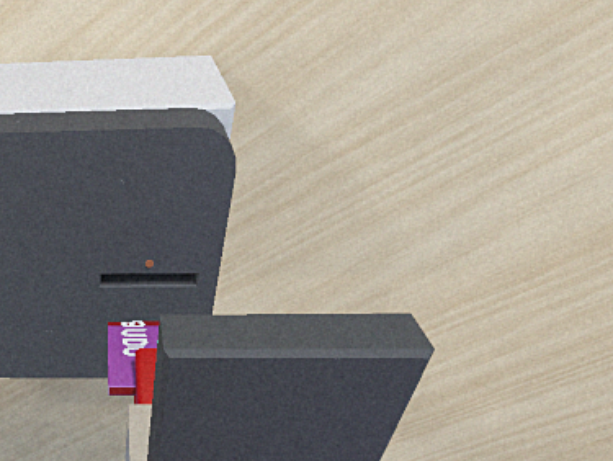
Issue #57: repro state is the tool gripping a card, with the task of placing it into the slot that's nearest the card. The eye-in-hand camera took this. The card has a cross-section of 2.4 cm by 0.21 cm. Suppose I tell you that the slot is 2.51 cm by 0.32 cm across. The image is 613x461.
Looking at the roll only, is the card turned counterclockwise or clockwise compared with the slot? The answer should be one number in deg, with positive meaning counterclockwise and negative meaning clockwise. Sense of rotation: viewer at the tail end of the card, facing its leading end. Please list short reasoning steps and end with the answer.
Across its leading end, its midline runs from (107, 325) to (206, 324)
Matched to the slot, that would run from (107, 325) to (205, 324)
So it's rolled about 0°
So: 0
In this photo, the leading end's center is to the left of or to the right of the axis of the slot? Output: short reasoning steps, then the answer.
Leading end at (156, 325), slot at (148, 280)
Gap along the axis ≈ 16.4 mm
Pushed straight in, it lands at (153, 290)
Its miss has a component of 3.9 px right
Scale that way ≈ 3.85 px/mm
Offset = 3.9 / 3.85 = 1.0 mm
So: Right
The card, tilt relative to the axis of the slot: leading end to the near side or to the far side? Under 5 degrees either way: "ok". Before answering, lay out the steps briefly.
If it were straight, the card would be seen about 33° from end-on
It's seen about 25° from end-on
Its tail end leans 33 - 25 = 8° to the near side, so its leading end points to the far side
So: Far side
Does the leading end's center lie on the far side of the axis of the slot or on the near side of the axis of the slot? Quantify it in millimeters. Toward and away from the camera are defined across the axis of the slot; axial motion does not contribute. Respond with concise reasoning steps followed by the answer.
Leading end at (156, 325), slot at (148, 280)
Gap along the axis ≈ 16.4 mm
Pushed straight in, it lands at (153, 290)
Its miss has a component of 11.1 px to the far side
Scale that way ≈ 3.37 px/mm
Offset = 11.1 / 3.37 = 3.3 mm
So: 3.3 mm to the far side
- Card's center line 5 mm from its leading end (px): (158, 333)
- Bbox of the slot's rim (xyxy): [100, 274, 197, 285]
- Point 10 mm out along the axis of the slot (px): (149, 300)
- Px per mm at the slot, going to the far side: 3.4
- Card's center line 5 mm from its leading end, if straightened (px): (157, 336)
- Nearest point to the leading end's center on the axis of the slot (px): (151, 314)
